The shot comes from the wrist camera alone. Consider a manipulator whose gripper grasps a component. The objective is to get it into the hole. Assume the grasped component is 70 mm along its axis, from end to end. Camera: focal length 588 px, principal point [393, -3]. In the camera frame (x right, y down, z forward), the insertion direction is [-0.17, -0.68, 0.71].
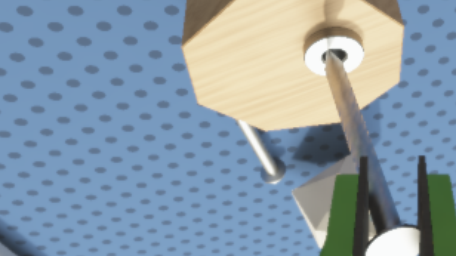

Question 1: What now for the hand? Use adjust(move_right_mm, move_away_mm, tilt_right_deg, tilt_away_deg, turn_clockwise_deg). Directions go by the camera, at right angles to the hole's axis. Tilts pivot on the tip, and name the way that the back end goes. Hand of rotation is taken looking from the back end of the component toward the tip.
adjust(1.6, 4.0, -7, 10, 0)
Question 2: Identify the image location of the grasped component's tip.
[328, 50]
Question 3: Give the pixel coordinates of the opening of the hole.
[334, 57]
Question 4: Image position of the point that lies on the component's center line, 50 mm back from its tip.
[370, 174]
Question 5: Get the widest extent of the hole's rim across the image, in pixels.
23 px
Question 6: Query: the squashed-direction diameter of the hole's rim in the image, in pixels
15 px
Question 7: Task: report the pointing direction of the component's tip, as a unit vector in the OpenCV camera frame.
[-0.29, -0.52, 0.80]
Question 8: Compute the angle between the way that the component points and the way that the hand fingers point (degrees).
20.7 deg
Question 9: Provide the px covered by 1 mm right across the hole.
3.2
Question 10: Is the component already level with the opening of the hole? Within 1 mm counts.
Yes
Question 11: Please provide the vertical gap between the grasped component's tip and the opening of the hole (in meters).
0.0003 m
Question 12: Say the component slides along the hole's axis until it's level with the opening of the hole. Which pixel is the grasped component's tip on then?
[328, 49]
